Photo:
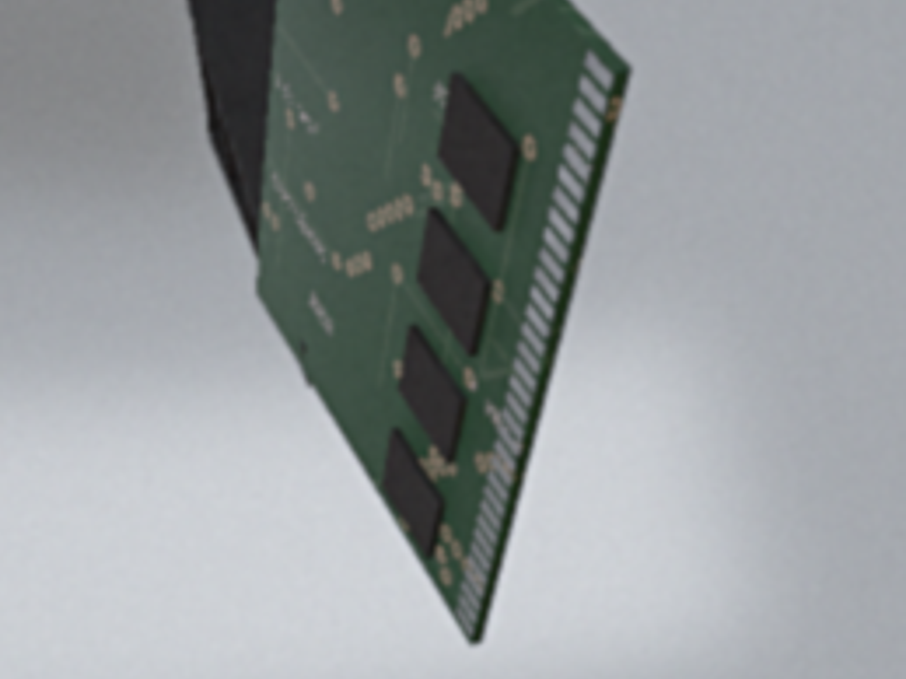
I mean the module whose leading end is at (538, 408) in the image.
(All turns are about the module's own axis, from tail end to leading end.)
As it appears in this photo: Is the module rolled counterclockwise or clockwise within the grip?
clockwise
